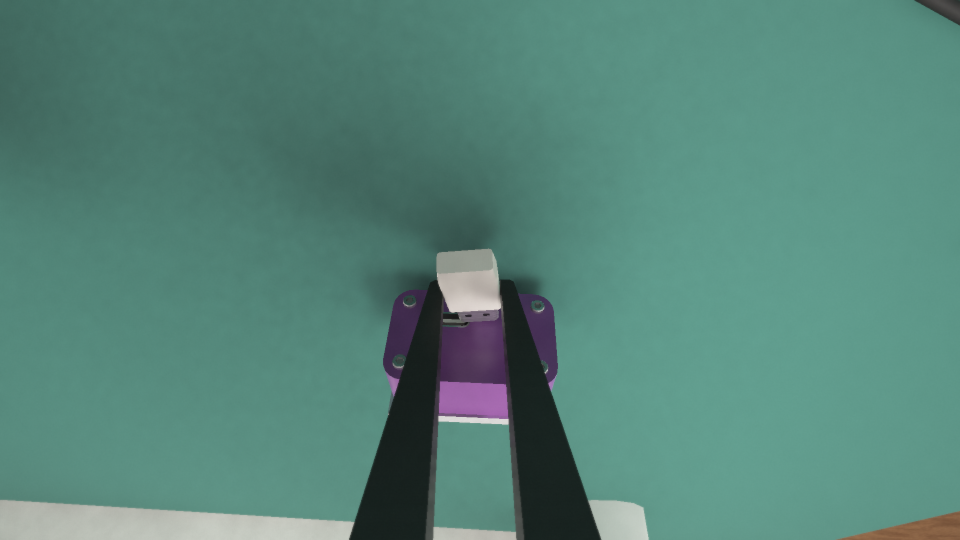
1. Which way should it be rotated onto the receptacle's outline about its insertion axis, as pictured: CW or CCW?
CW

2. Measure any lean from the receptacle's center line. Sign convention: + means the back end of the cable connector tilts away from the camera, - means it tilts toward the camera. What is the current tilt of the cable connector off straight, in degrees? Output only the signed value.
-10

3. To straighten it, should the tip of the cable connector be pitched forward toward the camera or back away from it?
The tip should be pitched forward toward the camera.

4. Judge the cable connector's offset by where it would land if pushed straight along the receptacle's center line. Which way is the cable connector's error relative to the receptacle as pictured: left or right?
Right

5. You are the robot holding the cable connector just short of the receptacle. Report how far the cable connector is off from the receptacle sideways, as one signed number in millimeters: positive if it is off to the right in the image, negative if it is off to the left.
+10.0 mm

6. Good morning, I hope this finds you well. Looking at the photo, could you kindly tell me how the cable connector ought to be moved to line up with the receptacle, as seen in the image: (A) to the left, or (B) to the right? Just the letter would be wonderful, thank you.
A

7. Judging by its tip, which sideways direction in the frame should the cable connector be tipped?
Left

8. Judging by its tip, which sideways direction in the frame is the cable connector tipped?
Right
